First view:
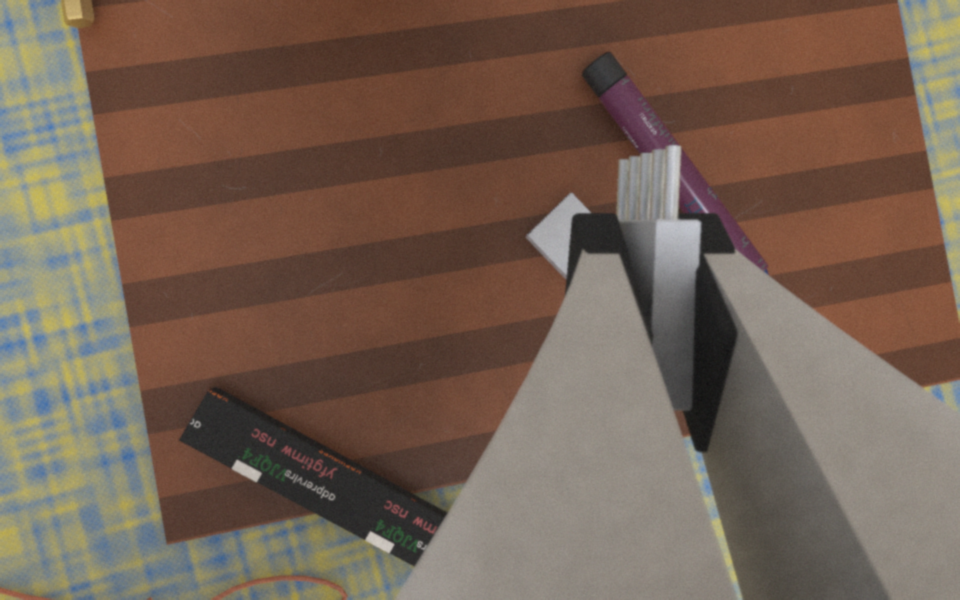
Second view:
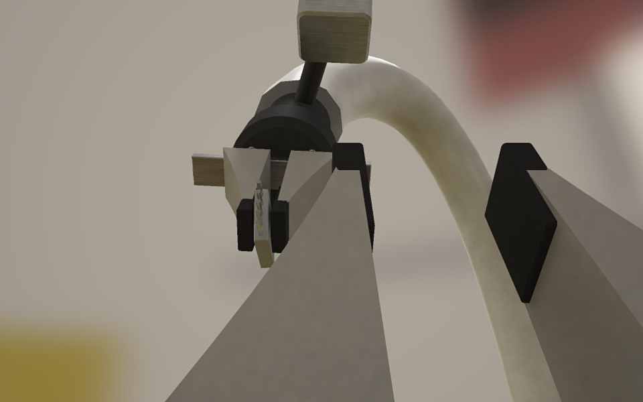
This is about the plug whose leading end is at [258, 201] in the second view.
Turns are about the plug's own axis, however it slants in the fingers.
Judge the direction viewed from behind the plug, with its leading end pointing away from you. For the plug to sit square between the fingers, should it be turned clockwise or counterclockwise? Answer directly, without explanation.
counterclockwise
